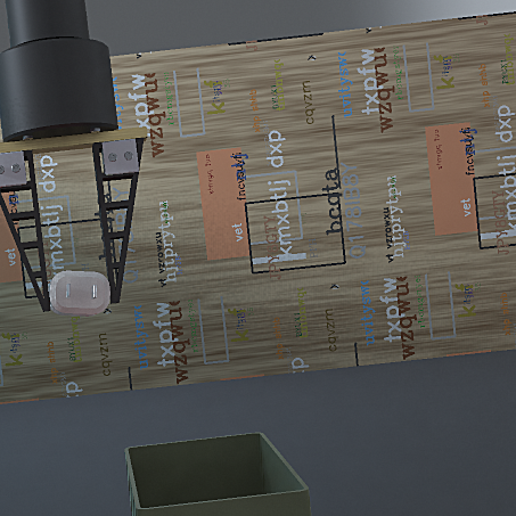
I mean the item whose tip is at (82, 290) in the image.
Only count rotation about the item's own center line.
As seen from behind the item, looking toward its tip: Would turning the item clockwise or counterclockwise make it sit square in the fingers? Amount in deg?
9 degrees clockwise
